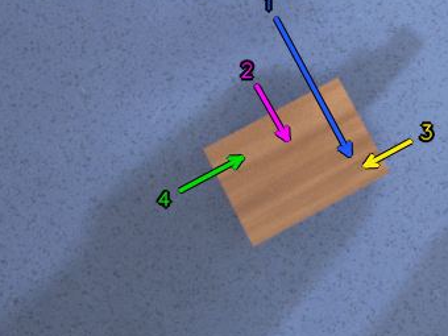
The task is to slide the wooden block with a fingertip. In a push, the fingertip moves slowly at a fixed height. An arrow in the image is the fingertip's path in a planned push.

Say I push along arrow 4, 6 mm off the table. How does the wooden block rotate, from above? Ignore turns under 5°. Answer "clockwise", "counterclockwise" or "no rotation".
clockwise
